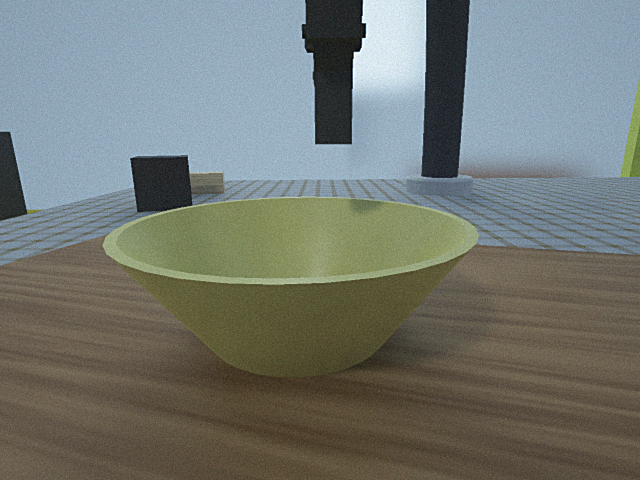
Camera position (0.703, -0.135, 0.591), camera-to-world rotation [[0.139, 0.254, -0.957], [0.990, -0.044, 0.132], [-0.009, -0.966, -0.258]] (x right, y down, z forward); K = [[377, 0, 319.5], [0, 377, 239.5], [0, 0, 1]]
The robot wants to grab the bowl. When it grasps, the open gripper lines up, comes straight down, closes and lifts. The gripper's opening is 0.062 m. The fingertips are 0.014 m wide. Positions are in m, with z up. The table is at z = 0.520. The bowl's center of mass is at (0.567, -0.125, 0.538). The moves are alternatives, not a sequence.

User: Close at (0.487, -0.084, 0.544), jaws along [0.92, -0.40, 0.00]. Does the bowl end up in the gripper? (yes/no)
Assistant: no

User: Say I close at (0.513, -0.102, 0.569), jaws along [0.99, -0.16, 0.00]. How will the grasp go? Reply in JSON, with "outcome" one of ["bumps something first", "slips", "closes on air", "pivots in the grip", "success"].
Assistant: {"outcome": "closes on air"}
